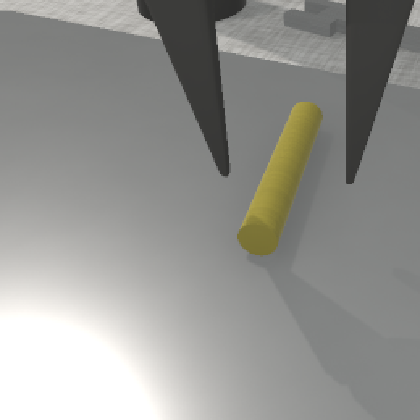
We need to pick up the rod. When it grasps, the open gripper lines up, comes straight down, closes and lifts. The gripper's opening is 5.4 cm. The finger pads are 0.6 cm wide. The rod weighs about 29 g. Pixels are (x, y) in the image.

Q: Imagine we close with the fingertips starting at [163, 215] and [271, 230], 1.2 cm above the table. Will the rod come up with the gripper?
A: No
